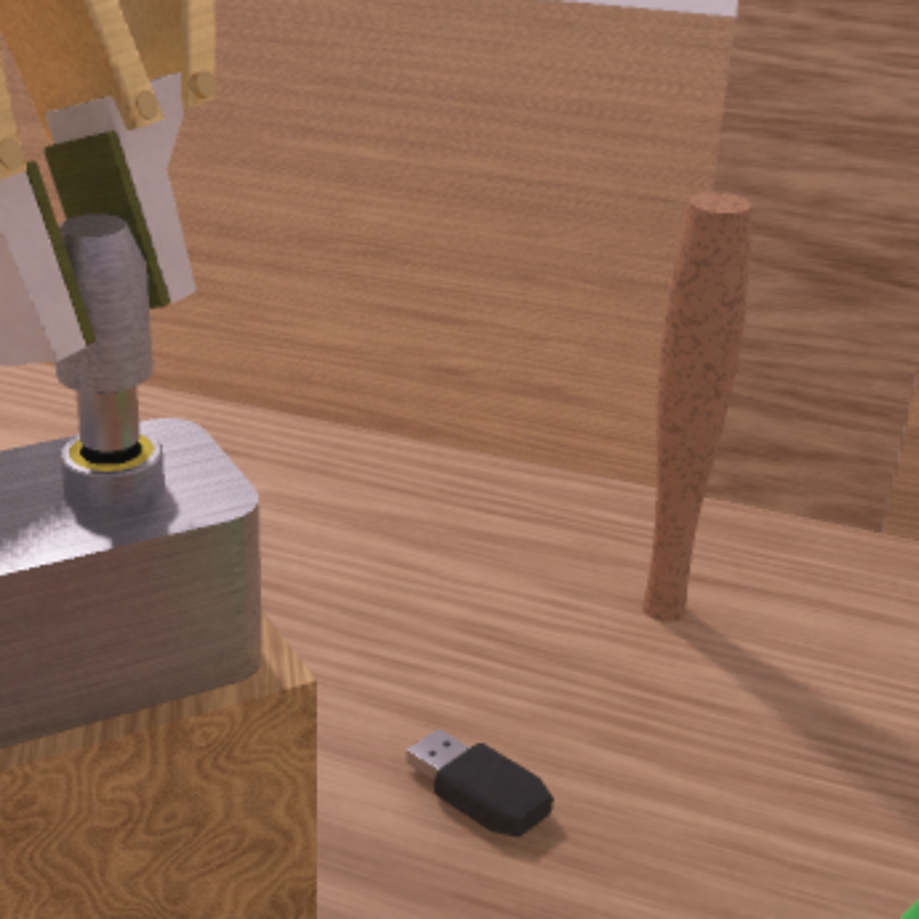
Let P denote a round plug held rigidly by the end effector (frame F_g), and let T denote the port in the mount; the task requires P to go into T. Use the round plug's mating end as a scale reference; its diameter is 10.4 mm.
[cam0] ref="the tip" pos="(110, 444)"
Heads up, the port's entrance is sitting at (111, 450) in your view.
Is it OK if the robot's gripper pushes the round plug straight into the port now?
Yes. It's lined up and straight, so guide it straight in.
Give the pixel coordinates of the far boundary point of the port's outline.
(110, 435)
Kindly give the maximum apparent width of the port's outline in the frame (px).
63
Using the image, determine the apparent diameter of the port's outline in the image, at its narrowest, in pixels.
30
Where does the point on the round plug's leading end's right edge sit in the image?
(131, 443)
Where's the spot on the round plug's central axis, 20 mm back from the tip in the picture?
(102, 338)
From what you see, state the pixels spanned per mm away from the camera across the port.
2.7
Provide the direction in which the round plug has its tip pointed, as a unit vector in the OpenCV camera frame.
[0.00, 0.86, 0.52]
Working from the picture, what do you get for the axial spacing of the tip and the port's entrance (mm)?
1.1
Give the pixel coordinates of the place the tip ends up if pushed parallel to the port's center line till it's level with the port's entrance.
(111, 450)
